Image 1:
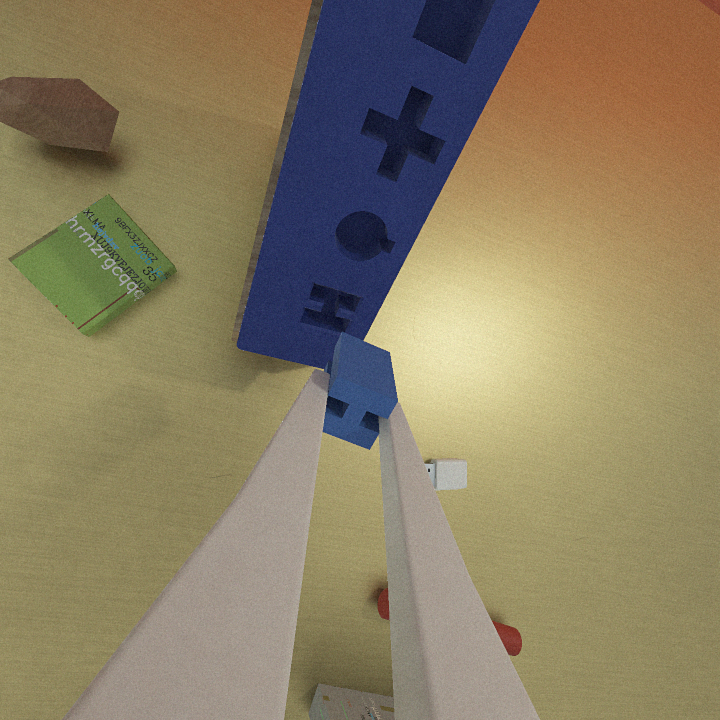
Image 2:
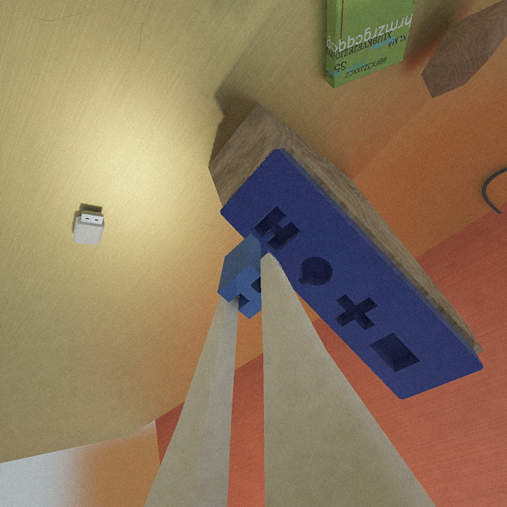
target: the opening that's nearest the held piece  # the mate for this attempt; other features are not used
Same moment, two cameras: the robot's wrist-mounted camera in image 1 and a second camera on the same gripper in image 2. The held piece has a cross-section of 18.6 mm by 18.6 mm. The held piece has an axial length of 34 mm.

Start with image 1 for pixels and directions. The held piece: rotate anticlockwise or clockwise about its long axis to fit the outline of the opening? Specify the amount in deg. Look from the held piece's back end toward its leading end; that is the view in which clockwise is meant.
3° anticlockwise
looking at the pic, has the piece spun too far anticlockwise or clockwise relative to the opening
clockwise
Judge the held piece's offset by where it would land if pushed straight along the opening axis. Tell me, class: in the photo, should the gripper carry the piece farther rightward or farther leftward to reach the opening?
It should carry it farther leftward.
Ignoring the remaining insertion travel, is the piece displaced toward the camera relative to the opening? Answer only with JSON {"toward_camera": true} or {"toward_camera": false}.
{"toward_camera": false}
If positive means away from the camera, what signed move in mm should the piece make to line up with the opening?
-3.6 mm
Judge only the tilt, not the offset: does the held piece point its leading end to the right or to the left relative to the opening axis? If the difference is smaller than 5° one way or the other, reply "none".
none
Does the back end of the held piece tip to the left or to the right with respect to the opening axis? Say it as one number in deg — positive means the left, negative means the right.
4
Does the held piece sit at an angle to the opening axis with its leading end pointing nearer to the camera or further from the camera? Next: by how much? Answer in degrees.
18° further
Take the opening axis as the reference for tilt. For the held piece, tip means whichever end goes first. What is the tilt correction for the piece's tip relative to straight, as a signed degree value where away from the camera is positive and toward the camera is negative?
-18°
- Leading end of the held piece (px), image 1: (355,363)
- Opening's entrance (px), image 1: (329,311)
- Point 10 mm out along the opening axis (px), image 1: (330,326)
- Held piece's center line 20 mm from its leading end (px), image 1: (354,390)
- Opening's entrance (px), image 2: (275,229)
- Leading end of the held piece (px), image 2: (250,257)
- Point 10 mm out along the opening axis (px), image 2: (271,235)
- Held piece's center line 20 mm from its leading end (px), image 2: (250,276)
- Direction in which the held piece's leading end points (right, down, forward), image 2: [0.02, -0.42, 0.91]
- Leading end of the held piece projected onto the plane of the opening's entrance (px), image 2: (265,239)
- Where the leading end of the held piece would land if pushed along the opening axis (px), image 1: (351,317)
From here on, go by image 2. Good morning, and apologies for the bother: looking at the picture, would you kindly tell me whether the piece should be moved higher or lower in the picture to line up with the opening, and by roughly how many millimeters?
Higher, by 6.8 mm
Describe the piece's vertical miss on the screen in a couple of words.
Too far down
